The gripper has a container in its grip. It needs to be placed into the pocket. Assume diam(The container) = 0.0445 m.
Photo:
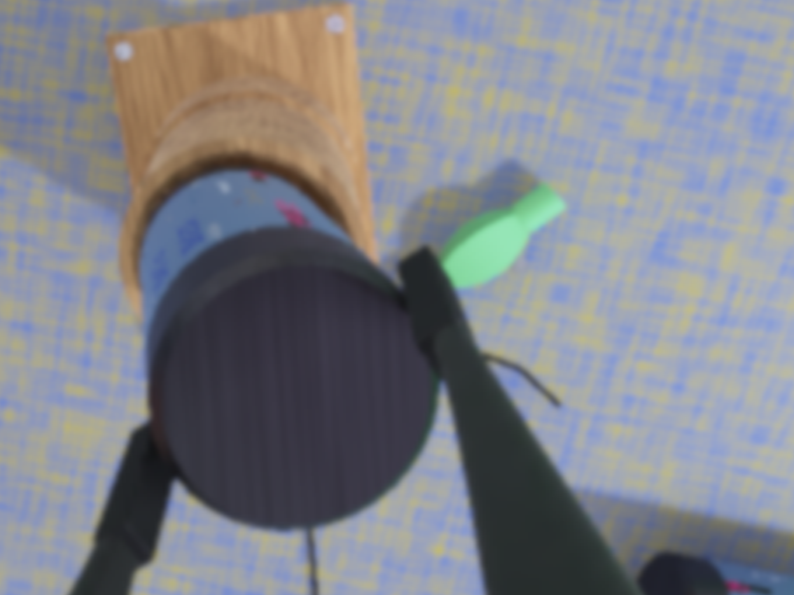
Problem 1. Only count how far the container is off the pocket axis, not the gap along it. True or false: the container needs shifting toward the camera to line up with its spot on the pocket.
False
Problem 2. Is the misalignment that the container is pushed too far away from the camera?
No
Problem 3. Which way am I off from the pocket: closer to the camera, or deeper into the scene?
Closer to the camera.
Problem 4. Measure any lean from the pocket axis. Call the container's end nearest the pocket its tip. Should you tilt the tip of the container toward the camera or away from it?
toward
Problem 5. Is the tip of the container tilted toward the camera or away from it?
away
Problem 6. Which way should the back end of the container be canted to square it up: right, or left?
It should be canted left.
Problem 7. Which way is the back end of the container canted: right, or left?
It's canted right.
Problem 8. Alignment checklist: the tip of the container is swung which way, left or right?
left
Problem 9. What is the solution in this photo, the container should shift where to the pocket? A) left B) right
B
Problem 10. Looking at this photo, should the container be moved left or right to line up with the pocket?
It should be moved right.
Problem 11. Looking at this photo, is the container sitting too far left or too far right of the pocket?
It's sitting too far left.
